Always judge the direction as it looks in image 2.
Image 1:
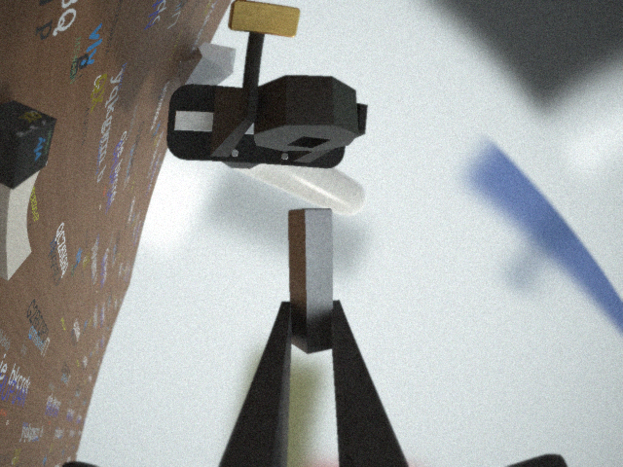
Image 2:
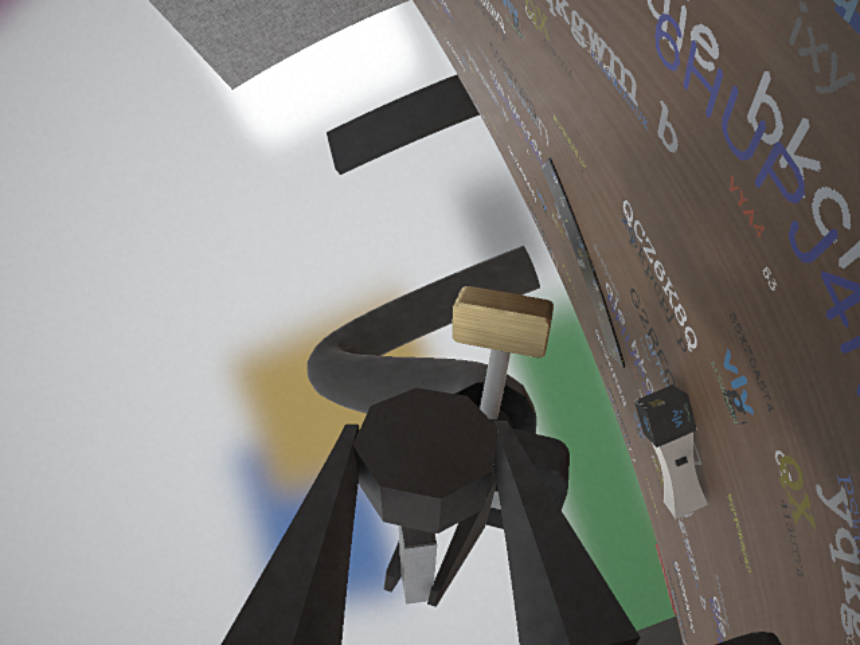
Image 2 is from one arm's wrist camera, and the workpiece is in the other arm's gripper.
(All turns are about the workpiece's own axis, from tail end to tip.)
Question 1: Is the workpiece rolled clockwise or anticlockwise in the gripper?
anticlockwise
